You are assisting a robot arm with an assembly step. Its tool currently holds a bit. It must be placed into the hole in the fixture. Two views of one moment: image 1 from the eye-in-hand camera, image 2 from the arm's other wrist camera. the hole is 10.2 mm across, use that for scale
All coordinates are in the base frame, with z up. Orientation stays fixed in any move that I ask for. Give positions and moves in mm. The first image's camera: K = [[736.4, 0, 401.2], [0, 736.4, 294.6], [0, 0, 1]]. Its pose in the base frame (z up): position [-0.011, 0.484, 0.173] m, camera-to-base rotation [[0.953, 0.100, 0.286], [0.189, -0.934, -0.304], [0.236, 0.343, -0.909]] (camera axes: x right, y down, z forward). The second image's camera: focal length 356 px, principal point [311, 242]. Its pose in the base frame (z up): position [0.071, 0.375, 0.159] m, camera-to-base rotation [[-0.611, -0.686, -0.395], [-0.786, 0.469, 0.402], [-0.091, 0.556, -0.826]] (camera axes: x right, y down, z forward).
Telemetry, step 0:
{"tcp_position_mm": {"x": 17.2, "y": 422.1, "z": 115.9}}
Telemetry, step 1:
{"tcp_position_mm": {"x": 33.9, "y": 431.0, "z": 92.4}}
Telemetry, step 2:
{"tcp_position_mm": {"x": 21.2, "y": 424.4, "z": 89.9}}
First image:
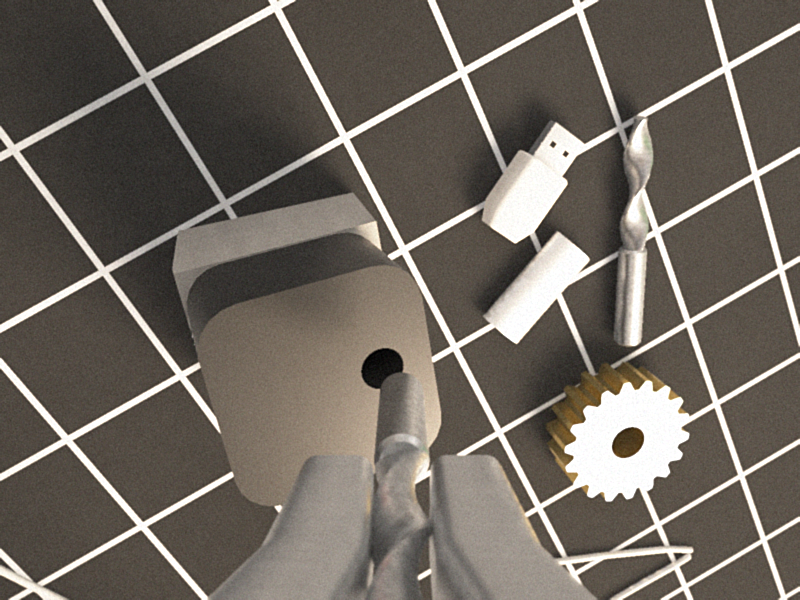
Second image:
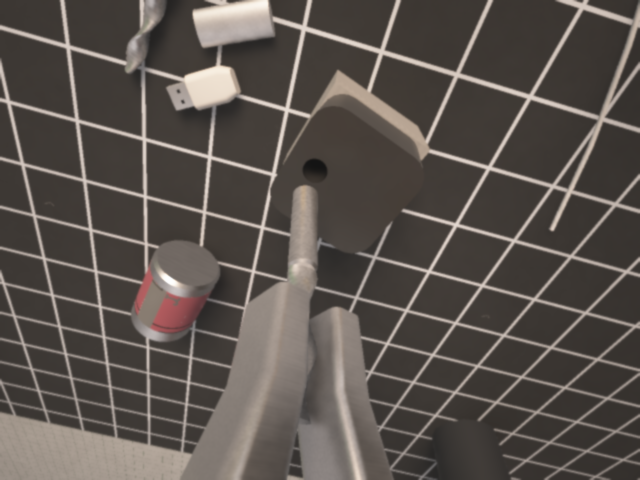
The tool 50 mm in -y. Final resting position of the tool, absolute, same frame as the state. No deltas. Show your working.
Now at {"x": 21.2, "y": 424.4, "z": 89.9}
Move by {"x": 0.0, "y": -50.0, "z": 0.0}
x: 21.2 + 0.0 = 21.2
y: 424.4 - 50.0 = 374.4
z: 89.9 + 0.0 = 89.9
Answer: {"x": 21.2, "y": 374.4, "z": 89.9}
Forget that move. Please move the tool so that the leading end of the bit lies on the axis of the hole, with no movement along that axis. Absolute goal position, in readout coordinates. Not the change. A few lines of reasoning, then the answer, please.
Now at {"x": 21.2, "y": 424.4, "z": 89.9}
Move by {"x": 1.8, "y": -2.1, "z": -0.1}
x: 21.2 + 1.8 = 23.0
y: 424.4 - 2.1 = 422.3
z: 89.9 - 0.1 = 89.8
Answer: {"x": 23.0, "y": 422.3, "z": 89.8}
